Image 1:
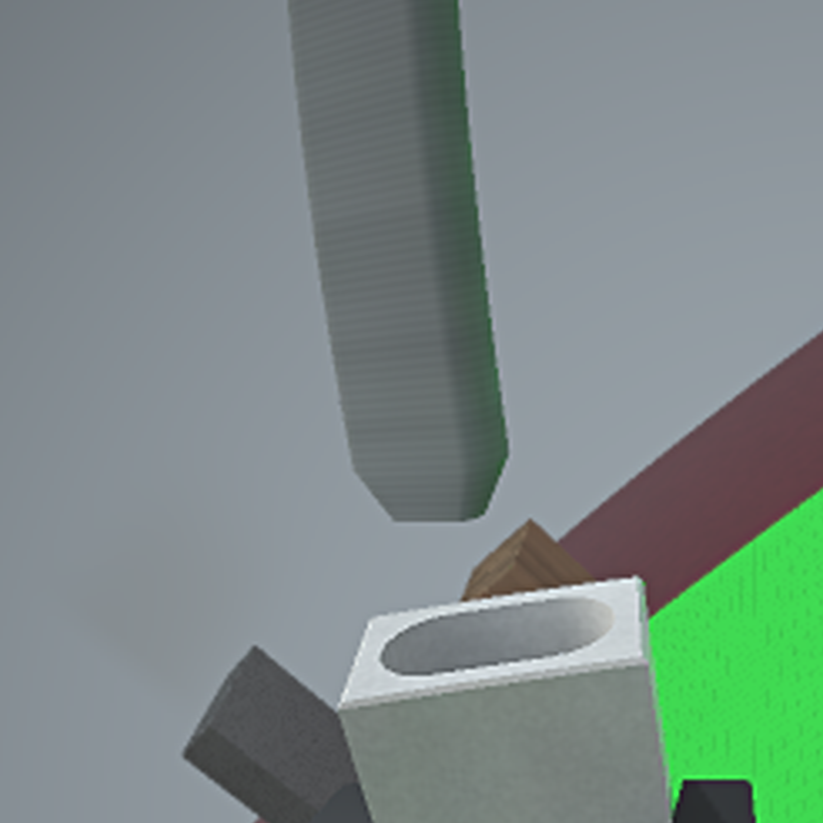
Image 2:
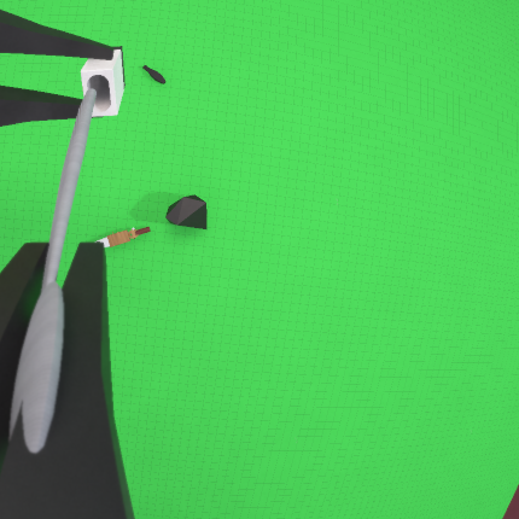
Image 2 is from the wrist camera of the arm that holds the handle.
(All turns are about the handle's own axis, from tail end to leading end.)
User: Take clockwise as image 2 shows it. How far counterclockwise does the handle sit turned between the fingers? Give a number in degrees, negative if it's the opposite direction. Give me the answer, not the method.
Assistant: -29
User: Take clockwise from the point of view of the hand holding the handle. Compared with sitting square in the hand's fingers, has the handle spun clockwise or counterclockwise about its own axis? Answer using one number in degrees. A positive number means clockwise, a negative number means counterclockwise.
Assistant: 29
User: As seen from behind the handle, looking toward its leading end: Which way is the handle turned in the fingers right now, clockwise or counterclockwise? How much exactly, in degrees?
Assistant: Clockwise, 29°
